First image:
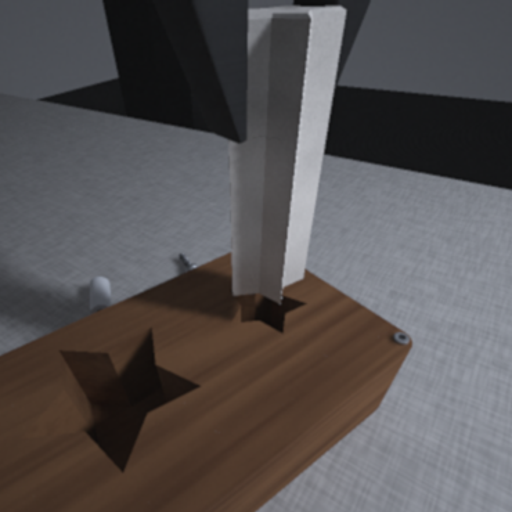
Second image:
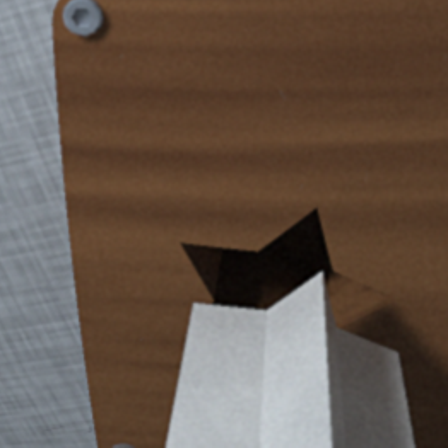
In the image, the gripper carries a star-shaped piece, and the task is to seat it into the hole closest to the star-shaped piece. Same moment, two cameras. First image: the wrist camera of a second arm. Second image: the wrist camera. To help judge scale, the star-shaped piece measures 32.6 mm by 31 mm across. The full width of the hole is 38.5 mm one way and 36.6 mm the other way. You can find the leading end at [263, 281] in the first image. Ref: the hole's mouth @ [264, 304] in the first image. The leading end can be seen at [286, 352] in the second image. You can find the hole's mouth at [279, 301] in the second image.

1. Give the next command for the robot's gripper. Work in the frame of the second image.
Shift the star-shaped piece 1 mm to the left. Then guide it straight in.
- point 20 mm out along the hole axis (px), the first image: [267, 270]
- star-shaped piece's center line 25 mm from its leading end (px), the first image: [266, 229]
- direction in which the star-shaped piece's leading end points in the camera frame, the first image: [0.04, 0.69, 0.72]
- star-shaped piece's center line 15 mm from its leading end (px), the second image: [285, 412]
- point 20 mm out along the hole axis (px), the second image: [277, 371]
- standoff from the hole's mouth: 15 mm
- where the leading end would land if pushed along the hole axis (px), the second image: [287, 302]
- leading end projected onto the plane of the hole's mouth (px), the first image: [262, 305]
